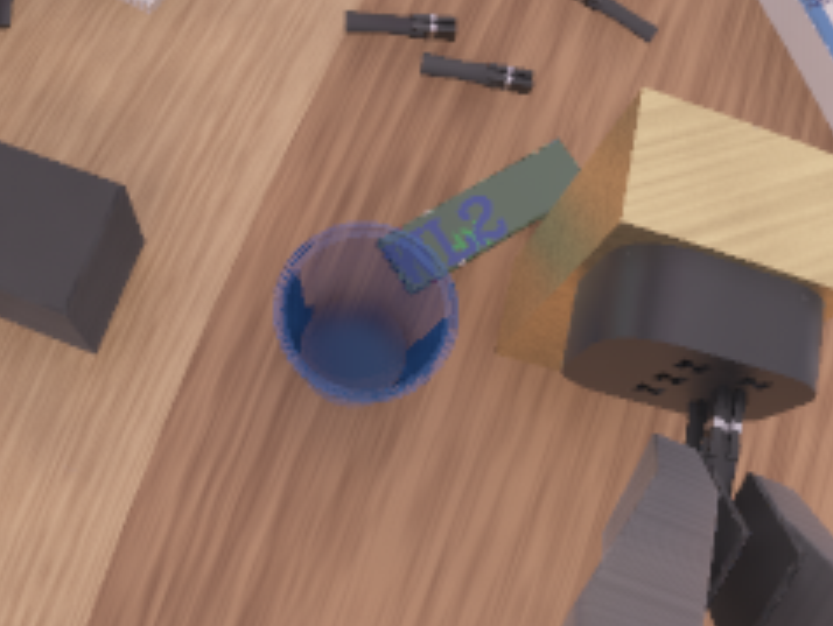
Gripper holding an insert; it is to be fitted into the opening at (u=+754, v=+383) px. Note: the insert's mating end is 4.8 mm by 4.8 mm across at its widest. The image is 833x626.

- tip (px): (728,390)
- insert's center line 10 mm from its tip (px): (720,449)
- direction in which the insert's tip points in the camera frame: [0.20, -0.95, 0.24]
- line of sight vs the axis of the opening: 73.3°
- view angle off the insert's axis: 73.8°
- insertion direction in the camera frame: [0.20, -0.95, 0.24]
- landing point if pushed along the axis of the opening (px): (729,382)
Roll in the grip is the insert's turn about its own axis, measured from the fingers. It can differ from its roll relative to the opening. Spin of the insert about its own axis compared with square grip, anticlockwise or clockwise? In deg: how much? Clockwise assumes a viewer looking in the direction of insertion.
Can't tell exactly from this view: probably between 20.0° clockwise and 37.0° anticlockwise. A closer look or another angle would help.
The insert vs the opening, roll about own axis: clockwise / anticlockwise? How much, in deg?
Can't tell exactly from this view: probably between 2.0° anticlockwise and 58.0° anticlockwise. A closer look or another angle would help.
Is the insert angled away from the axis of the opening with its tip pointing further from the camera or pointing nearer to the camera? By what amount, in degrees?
Can't tell exactly from this view: somewhere between 9.0° nearer and 21.0° further. A closer look or another angle would help.
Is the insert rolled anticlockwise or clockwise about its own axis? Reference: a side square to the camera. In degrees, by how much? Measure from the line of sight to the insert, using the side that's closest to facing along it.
Can't tell exactly from this view: probably between 31.0° clockwise and 25.0° anticlockwise. A closer look or another angle would help.
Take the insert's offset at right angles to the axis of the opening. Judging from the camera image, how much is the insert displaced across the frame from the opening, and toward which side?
4.0 mm toward the left
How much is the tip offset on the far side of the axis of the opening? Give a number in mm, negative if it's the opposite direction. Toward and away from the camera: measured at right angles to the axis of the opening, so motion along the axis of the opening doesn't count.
1.4
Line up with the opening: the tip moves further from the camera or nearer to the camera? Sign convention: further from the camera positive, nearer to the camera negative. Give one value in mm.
-1.4
